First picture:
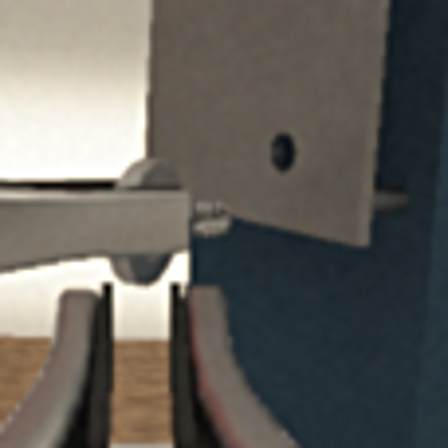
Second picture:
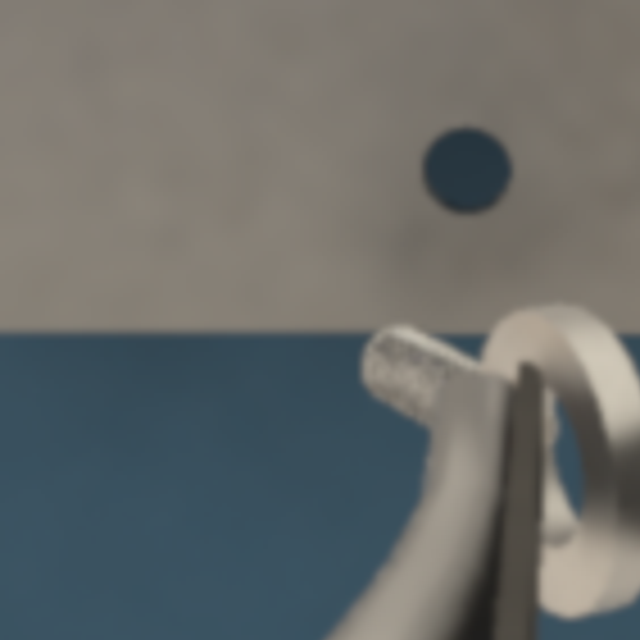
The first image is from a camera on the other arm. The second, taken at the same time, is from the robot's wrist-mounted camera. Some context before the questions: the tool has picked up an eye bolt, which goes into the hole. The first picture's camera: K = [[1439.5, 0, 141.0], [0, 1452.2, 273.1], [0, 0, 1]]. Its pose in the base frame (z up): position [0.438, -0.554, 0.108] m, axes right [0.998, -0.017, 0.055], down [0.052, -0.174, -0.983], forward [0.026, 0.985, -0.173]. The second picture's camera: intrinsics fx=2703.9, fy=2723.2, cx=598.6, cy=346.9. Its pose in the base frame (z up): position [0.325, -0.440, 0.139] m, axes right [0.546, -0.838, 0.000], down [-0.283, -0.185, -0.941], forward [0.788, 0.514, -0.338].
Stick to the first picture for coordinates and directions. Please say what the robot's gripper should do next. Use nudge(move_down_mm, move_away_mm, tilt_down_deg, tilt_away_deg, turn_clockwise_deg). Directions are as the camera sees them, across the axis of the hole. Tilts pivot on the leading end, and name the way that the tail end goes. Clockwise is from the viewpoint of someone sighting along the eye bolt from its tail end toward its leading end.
nudge(-9.6, -5.7, 0, 29, 0)
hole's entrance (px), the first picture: [283, 152]
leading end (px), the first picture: [216, 218]
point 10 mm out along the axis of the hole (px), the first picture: [229, 152]
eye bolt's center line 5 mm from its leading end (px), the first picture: [202, 219]
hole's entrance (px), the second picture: [466, 171]
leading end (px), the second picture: [396, 362]
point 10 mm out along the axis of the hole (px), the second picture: [458, 215]
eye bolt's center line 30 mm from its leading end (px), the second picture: [622, 492]
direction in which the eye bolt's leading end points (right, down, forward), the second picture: [-0.48, -0.23, 0.85]
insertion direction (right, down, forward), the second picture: [0.01, -0.34, 0.94]
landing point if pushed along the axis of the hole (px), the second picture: [406, 318]
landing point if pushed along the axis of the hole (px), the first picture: [260, 216]
